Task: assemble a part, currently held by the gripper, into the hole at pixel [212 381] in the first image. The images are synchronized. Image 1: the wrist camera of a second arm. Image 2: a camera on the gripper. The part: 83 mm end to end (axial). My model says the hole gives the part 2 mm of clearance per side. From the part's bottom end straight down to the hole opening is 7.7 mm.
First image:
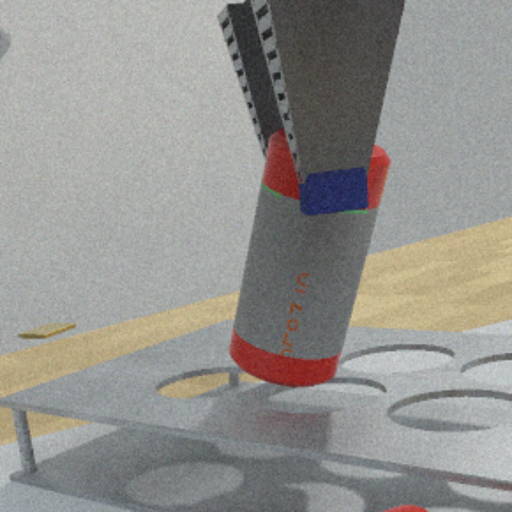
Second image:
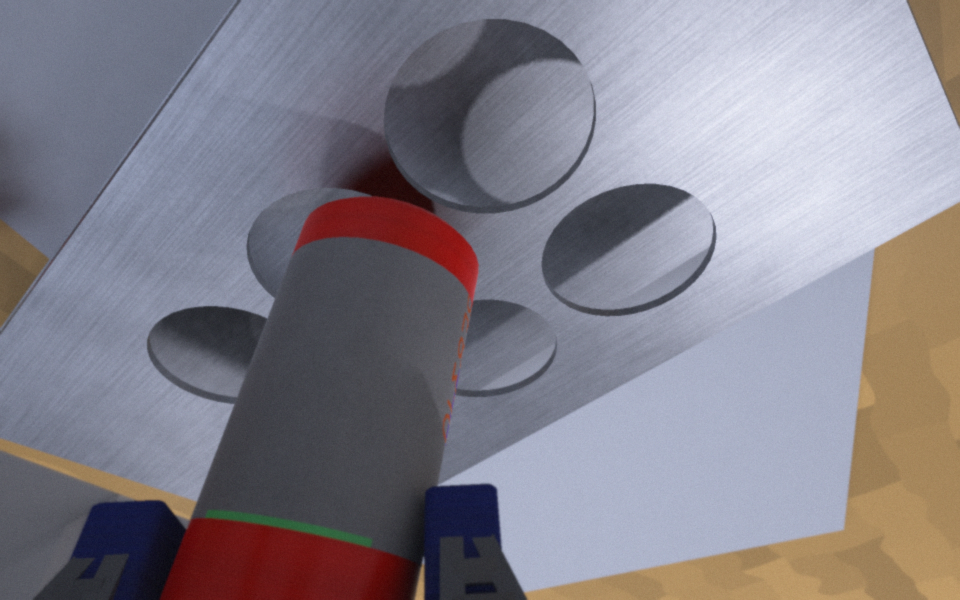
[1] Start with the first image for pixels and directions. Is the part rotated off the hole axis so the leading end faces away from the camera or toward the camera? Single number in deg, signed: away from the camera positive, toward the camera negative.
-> 11.0
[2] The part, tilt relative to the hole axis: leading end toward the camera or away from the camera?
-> away
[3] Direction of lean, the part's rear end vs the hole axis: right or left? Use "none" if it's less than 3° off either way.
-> right
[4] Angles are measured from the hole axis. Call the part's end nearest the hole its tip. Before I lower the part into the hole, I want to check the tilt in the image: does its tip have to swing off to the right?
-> Yes
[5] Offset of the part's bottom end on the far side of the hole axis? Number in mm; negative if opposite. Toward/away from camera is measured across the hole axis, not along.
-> -17
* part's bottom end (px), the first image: (281, 364)
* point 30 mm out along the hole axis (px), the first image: (202, 295)
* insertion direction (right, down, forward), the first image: [0.11, 0.94, 0.32]
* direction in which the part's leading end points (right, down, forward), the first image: [-0.17, 0.86, 0.48]
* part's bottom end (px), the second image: (393, 247)
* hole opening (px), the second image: (490, 128)
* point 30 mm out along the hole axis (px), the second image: (503, 229)
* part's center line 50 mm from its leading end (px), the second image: (321, 501)
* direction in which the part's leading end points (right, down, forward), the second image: [0.16, -0.85, 0.49]
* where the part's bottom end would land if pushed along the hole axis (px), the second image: (395, 224)
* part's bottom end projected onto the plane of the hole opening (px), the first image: (283, 387)
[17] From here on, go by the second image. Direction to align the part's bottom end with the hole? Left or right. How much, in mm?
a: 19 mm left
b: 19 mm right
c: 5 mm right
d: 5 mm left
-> b
